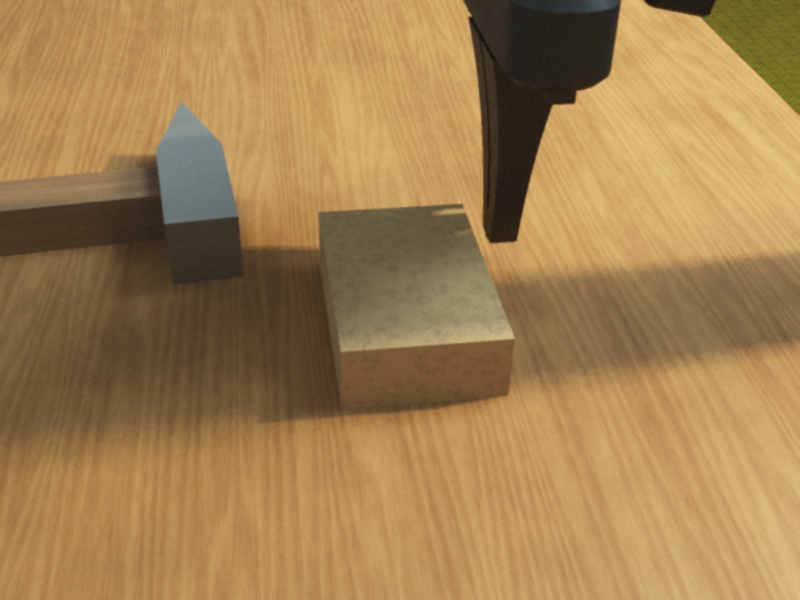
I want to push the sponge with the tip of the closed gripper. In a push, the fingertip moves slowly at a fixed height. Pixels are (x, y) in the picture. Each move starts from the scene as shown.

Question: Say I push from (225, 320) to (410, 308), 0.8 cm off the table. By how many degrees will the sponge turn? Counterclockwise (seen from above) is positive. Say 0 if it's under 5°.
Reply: 0

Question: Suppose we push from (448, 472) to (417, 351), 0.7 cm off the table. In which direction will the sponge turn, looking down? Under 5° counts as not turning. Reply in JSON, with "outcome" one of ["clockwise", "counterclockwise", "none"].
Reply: {"outcome": "none"}

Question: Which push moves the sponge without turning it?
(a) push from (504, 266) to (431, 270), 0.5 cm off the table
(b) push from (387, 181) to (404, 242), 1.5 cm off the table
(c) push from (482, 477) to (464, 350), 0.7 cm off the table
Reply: (b)

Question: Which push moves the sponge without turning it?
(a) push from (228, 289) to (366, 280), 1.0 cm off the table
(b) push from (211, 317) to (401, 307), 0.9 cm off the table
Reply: (b)

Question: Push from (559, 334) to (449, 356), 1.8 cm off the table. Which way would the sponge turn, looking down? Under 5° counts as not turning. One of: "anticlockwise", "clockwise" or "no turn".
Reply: clockwise
